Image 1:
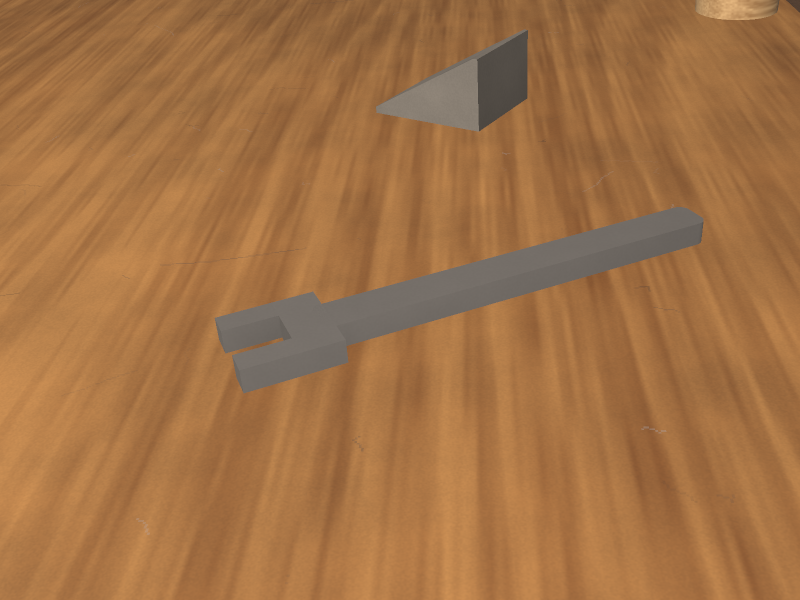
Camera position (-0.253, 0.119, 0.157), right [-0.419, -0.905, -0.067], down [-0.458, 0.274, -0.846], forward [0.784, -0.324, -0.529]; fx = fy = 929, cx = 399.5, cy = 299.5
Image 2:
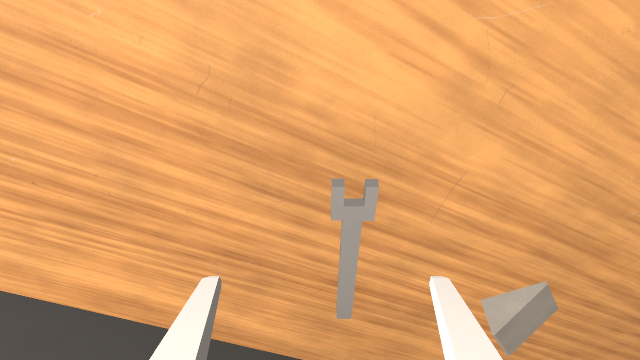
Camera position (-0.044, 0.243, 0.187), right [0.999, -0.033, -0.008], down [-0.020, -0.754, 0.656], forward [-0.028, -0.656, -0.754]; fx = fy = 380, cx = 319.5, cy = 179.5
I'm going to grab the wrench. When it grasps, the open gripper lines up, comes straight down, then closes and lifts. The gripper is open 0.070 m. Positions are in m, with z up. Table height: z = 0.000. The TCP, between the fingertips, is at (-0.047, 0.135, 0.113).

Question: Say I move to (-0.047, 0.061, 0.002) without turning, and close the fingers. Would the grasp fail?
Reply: No.

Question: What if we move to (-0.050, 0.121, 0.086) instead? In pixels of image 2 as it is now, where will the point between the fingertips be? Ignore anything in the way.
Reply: (317, 242)

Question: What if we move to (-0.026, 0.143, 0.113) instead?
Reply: (389, 264)

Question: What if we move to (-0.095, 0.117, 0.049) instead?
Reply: (229, 190)

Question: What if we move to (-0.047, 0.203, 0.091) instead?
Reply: (318, 53)
